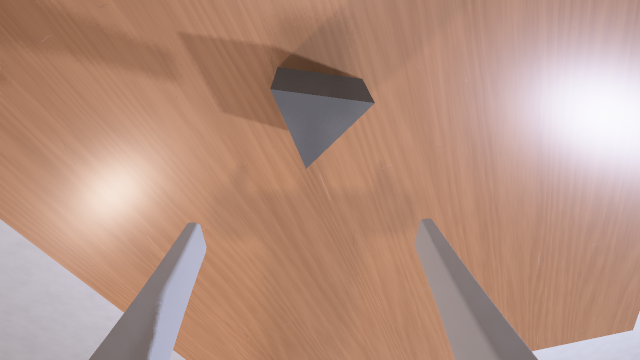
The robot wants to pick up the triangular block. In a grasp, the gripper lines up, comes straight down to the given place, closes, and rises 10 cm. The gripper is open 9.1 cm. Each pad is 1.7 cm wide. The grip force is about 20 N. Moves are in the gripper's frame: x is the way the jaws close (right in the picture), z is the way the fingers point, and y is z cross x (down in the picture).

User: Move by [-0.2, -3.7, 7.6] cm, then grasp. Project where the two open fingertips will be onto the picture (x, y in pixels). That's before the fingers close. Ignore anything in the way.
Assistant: [225, 90] and [386, 90]

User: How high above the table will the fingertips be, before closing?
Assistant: 2.4 cm

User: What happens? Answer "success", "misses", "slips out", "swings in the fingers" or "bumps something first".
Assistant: success

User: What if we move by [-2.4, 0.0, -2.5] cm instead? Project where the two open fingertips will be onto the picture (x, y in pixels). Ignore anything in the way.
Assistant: [113, 286] and [370, 280]

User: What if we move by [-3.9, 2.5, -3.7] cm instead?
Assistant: [79, 358] and [329, 351]

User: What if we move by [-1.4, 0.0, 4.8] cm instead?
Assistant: [201, 173] and [366, 171]

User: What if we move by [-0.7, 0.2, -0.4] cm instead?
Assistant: [183, 247] and [402, 243]

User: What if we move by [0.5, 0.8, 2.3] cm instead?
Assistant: [230, 214] and [411, 211]

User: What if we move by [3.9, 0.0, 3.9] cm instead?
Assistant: [299, 182] and [467, 179]

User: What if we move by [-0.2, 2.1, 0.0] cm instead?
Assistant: [208, 268] and [405, 264]

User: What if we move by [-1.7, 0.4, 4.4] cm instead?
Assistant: [195, 183] and [361, 181]
